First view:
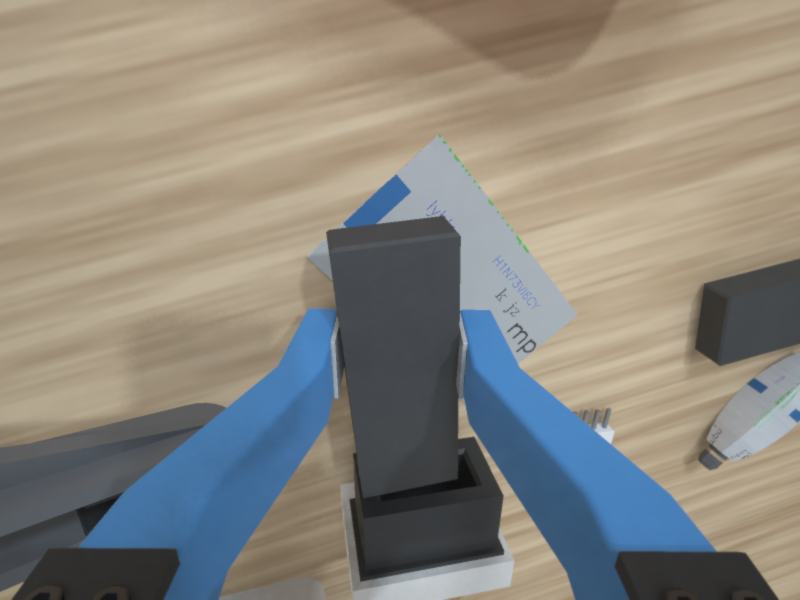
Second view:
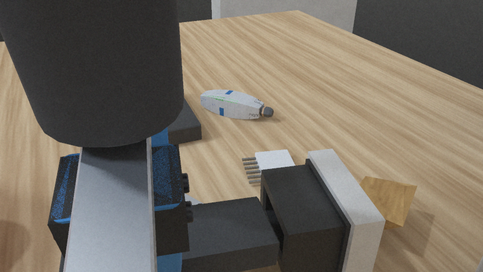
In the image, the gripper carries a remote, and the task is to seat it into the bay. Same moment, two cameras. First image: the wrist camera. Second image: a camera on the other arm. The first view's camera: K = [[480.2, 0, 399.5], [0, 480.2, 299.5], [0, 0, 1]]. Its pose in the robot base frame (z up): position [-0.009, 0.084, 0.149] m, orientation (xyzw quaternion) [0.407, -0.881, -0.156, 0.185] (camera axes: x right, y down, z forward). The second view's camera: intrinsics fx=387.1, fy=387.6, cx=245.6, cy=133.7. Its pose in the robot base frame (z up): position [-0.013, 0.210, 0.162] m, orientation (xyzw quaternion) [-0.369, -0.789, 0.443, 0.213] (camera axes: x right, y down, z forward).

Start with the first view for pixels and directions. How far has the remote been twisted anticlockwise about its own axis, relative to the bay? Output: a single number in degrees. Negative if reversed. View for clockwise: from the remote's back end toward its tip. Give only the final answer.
0

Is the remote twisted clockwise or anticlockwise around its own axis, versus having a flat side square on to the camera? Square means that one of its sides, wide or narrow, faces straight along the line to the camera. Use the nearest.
anticlockwise

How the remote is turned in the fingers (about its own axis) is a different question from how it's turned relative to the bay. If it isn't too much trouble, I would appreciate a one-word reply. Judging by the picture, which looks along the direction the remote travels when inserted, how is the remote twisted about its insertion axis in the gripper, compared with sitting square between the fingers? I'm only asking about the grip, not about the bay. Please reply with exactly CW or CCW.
CCW

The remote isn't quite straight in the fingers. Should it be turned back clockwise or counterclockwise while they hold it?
It should be turned back clockwise, 12 degrees.

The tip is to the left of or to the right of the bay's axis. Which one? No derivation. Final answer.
left

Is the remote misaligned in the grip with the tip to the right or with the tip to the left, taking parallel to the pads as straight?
right

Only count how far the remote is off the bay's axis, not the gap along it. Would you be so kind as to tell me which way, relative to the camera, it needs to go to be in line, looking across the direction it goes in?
Away from the camera

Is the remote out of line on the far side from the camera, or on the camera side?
On the camera side, 4.8 mm.

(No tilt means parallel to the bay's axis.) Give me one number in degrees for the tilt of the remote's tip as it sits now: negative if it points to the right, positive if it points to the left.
-3°

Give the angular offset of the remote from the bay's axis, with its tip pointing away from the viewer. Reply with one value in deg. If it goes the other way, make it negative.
+4
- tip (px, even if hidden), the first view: (406, 473)
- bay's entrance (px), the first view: (424, 473)
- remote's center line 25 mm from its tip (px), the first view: (403, 416)
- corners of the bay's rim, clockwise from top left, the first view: (374, 464), (463, 451), (477, 483), (381, 498)
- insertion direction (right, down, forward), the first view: [-0.01, 0.90, 0.43]
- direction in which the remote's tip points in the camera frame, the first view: [0.05, 0.86, 0.50]
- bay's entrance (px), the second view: (272, 221)
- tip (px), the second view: (267, 228)
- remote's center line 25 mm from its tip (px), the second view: (213, 237)
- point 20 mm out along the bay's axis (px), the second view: (230, 227)
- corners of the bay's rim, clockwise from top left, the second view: (264, 188), (283, 234), (281, 259), (263, 210)
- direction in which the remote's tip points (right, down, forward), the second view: [0.96, -0.08, 0.28]
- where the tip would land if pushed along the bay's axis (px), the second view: (276, 227)
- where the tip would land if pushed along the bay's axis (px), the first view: (406, 483)

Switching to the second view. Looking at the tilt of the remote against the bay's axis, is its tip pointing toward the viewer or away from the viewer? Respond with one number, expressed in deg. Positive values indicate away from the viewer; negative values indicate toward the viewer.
+5
